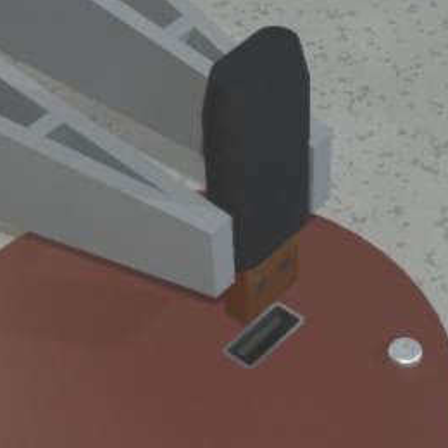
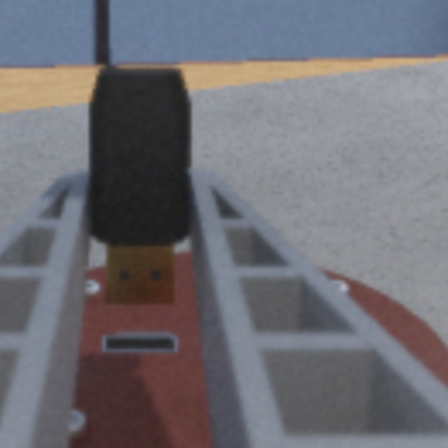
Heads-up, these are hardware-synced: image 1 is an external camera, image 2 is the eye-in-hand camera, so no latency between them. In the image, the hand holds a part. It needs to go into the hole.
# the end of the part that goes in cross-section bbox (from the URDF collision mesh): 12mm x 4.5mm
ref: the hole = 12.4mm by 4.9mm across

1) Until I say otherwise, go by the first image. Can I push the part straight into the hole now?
Yes. It's lined up and straight, so slide it straight in.

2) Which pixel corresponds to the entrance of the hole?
(264, 335)

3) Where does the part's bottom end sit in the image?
(261, 294)

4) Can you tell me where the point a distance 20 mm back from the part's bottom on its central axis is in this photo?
(259, 193)

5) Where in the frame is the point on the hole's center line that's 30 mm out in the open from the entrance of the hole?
(259, 188)

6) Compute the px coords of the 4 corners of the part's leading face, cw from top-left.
(224, 309), (275, 264), (298, 279), (247, 324)

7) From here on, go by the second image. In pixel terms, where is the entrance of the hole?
(139, 343)

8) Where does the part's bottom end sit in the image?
(140, 298)

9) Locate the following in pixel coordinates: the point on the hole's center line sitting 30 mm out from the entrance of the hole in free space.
(139, 189)

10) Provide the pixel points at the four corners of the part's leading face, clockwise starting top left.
(107, 292), (173, 292), (174, 304), (106, 304)

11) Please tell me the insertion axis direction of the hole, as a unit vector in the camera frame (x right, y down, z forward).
[0.00, 0.97, 0.24]

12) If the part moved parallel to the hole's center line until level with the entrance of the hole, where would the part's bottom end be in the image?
(140, 343)

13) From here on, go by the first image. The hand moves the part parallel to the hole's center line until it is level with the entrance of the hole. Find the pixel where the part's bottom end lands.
(263, 335)

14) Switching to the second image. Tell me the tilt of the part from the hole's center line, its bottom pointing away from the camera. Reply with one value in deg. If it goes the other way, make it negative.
0

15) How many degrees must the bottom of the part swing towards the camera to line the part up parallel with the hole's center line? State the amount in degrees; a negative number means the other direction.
0
